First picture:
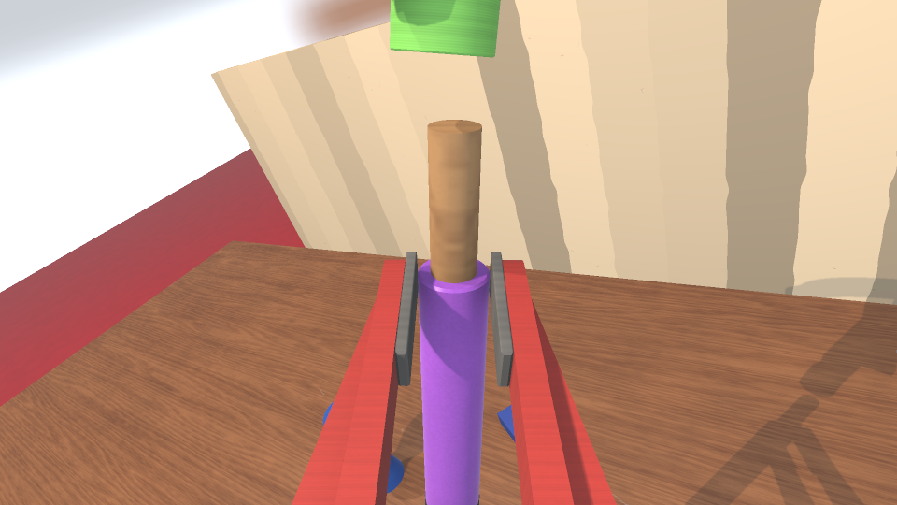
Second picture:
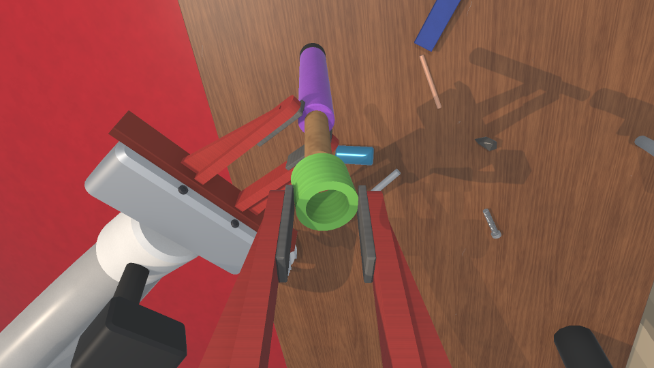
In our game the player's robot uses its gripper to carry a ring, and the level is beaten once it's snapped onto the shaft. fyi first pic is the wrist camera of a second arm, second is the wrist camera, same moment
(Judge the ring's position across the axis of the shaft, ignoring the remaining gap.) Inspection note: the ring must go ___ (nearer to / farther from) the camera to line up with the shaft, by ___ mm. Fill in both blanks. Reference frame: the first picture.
Nearer to, 1.9 mm
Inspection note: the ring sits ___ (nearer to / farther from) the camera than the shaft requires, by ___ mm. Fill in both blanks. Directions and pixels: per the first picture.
Farther from, 1.9 mm
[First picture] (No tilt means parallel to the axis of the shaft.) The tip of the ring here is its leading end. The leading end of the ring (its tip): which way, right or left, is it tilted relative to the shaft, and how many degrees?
Left, 4°
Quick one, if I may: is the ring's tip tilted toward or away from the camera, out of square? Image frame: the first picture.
Toward
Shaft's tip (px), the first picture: (454, 126)
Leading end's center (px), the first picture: (442, 53)
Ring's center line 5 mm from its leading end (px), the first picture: (444, 24)
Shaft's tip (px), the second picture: (318, 162)
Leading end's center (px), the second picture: (319, 177)
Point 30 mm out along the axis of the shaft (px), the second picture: (321, 218)
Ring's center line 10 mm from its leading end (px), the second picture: (324, 195)
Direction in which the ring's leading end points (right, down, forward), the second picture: [-0.18, -0.59, 0.79]
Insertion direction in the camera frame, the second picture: [-0.05, -0.62, 0.79]
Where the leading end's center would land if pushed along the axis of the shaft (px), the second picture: (318, 156)
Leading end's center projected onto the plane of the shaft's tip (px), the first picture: (442, 123)
